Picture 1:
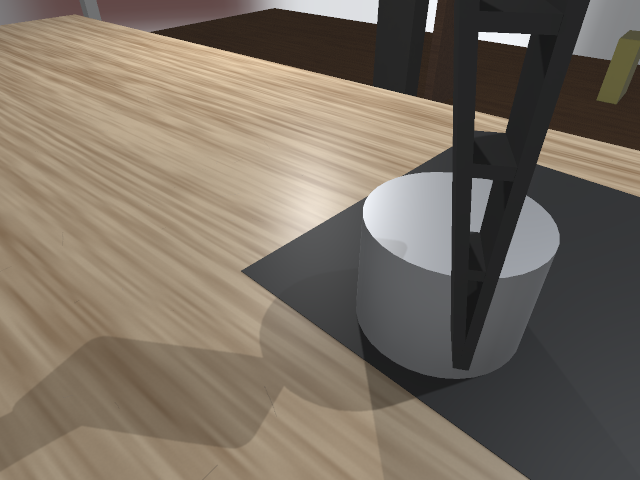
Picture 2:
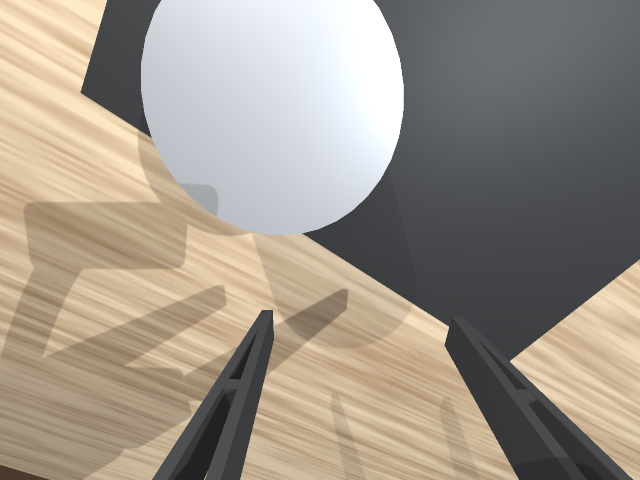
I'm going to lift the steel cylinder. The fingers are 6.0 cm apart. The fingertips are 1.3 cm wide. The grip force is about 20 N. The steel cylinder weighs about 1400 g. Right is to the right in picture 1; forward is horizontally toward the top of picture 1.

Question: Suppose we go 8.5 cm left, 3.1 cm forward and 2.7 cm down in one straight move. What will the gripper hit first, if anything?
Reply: Nothing
